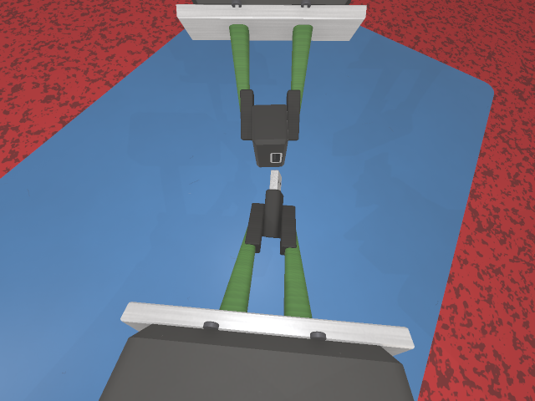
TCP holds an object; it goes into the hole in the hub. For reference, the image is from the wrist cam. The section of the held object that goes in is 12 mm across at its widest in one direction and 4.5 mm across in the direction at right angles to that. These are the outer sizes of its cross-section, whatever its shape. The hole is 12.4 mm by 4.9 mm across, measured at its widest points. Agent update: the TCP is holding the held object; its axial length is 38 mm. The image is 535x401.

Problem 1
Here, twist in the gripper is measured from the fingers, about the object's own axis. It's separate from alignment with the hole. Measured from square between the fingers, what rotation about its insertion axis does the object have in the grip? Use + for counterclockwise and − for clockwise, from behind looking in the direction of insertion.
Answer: 12°
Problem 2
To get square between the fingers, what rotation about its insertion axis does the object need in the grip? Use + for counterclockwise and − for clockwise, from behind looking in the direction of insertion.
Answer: -12°
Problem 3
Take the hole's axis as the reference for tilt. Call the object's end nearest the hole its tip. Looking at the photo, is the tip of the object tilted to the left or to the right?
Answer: To the right.
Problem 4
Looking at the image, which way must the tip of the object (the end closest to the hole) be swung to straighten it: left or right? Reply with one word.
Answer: left
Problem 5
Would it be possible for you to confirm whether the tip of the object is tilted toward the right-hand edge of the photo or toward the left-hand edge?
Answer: It is tilted toward the right-hand edge.
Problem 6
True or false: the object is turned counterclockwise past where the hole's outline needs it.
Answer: True
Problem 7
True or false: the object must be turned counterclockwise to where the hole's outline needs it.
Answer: False
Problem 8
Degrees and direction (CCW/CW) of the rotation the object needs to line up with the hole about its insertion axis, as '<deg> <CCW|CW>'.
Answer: 12 CW
